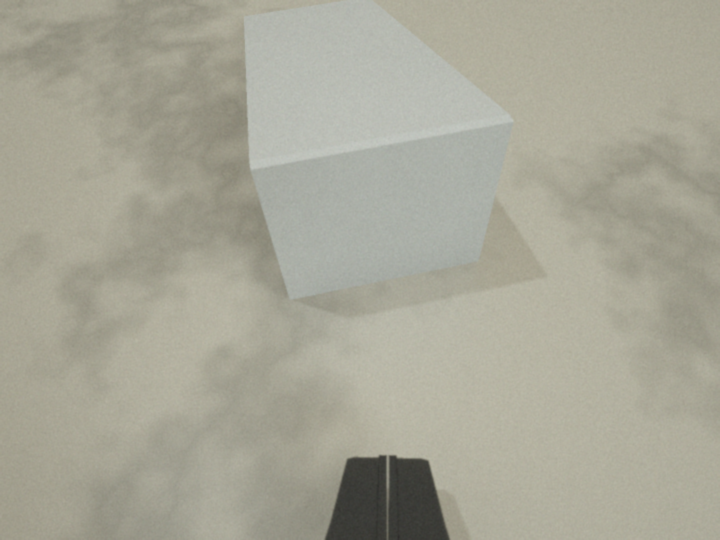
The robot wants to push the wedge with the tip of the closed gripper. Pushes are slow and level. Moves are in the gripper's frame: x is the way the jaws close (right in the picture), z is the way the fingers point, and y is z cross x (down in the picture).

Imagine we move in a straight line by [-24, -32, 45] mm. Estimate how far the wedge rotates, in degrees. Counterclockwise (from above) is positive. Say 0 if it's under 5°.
-12
